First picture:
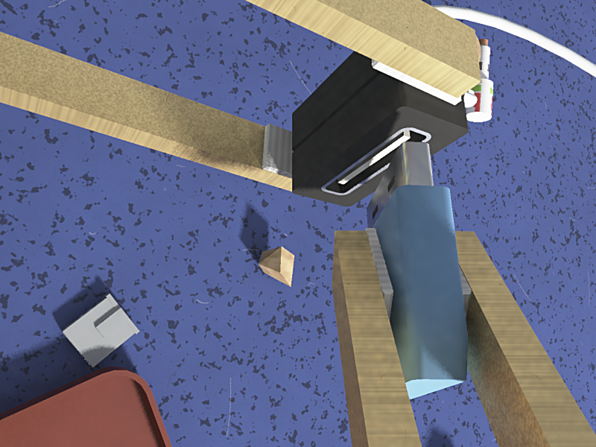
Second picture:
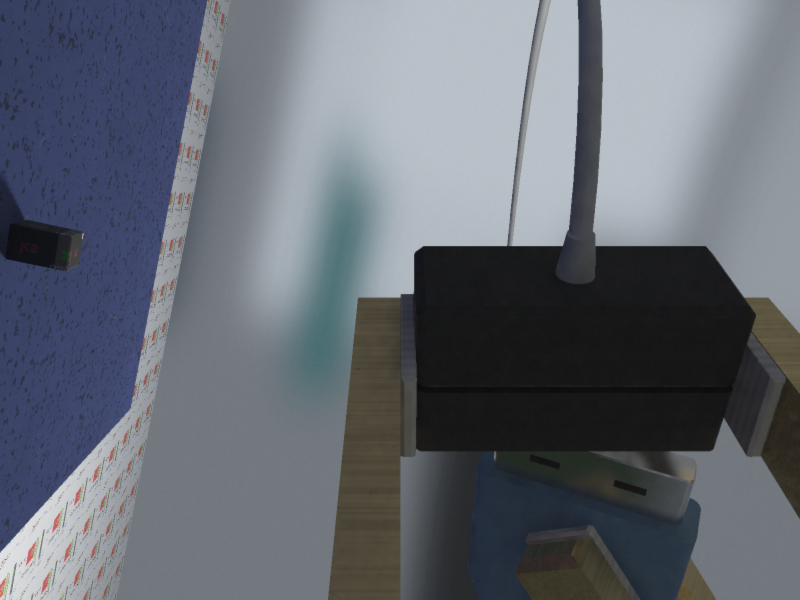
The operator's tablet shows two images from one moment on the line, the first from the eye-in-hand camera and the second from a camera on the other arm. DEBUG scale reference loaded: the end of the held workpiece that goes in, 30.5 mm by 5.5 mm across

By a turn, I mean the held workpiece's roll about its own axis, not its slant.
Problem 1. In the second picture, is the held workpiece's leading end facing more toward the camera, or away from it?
toward
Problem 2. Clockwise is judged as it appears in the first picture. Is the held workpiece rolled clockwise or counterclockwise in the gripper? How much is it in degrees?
4° clockwise
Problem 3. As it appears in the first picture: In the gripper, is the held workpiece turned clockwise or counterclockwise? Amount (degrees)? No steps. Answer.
4° clockwise
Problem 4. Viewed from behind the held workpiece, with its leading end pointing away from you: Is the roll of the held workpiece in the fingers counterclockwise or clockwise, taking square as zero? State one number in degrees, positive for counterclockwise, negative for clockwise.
-4
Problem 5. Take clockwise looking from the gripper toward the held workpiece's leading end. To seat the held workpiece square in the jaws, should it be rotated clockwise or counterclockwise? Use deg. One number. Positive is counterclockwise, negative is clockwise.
4
